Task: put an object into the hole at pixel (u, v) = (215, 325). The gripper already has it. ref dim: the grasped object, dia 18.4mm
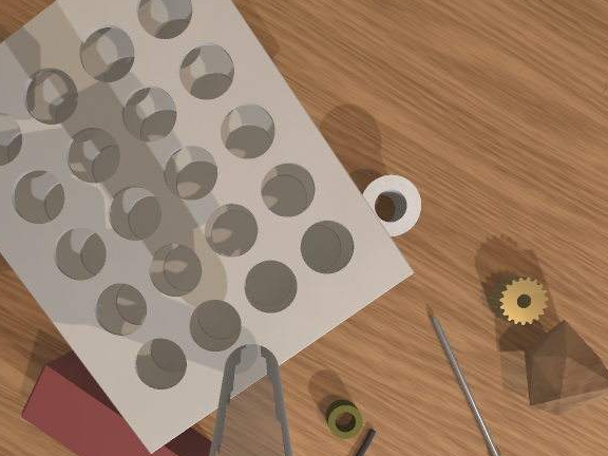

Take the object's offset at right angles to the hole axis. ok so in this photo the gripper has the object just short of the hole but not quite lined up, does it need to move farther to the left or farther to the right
farther to the left
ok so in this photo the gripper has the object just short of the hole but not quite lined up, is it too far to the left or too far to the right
too far to the right
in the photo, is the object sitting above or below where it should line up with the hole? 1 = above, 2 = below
2
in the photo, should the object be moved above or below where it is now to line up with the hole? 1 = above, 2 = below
1
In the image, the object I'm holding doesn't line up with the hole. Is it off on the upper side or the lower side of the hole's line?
lower
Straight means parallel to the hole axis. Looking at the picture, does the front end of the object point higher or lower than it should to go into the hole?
higher
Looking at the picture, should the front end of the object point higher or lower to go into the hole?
lower
